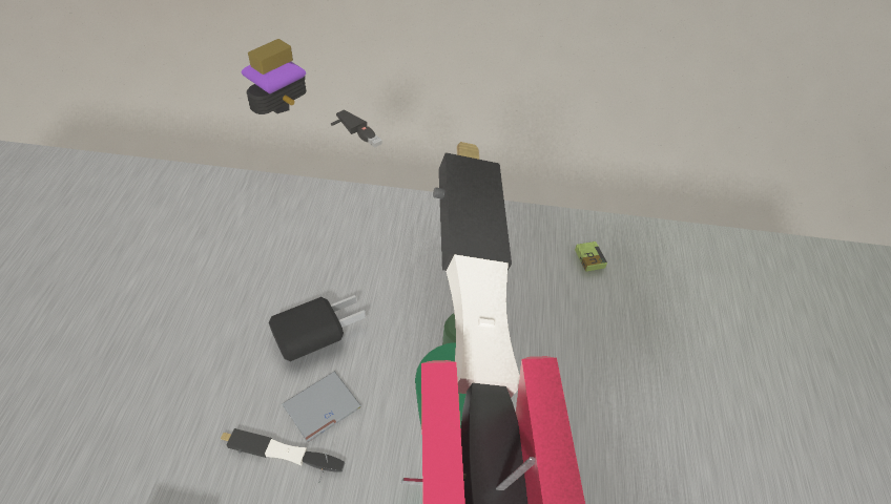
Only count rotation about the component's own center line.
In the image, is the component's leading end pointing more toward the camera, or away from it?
away
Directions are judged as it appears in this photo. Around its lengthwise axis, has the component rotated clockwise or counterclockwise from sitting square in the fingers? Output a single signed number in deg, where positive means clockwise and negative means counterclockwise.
17.6
